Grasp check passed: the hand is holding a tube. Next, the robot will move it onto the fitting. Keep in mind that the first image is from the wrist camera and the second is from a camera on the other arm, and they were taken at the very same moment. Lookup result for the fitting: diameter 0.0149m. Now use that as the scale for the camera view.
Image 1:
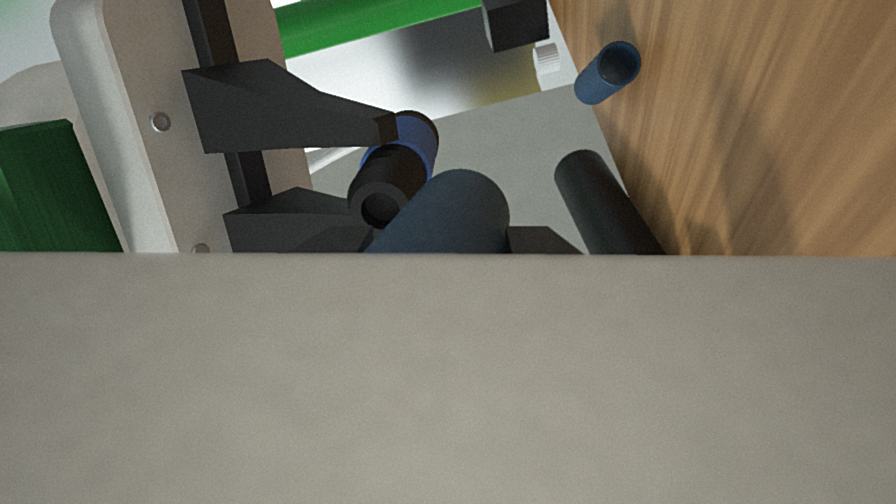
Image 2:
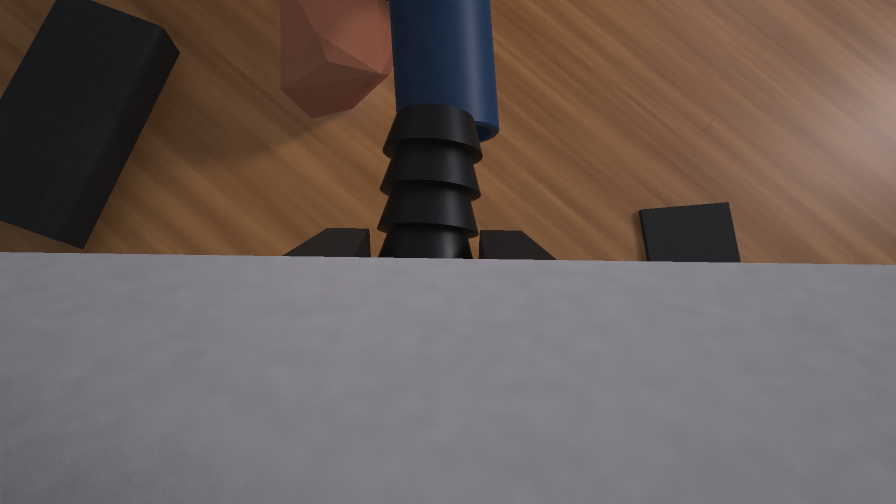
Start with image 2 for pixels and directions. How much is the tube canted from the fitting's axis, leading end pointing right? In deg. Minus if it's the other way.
7
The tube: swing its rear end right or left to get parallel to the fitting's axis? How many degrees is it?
7 degrees right
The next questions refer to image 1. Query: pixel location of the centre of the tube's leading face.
(460, 217)
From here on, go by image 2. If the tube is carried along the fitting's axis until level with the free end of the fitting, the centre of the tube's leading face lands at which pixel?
(447, 150)
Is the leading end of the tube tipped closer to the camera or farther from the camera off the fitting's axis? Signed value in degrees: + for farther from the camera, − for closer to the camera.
5
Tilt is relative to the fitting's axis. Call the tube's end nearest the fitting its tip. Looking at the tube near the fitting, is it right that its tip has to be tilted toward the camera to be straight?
Yes
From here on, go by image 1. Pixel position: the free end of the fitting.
(380, 211)
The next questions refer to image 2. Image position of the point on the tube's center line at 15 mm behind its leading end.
(443, 53)
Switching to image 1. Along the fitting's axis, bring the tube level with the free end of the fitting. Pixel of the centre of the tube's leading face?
(461, 212)
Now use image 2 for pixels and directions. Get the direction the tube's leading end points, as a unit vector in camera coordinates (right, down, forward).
[0.07, 1.00, -0.04]
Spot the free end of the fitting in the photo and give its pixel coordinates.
(434, 118)
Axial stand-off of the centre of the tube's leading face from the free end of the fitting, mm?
2.6 mm
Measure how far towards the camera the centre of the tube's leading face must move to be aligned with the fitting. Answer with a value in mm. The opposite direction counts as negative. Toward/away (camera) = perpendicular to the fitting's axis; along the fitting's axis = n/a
15.1
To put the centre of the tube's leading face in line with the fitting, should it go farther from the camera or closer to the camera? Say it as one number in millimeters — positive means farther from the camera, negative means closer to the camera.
-15.1
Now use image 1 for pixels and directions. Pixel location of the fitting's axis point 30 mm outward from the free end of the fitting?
(349, 285)
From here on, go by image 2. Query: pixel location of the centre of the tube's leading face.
(448, 136)
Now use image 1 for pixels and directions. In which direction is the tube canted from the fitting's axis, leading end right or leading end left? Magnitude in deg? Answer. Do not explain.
7 degrees right
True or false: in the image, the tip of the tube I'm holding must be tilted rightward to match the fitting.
False
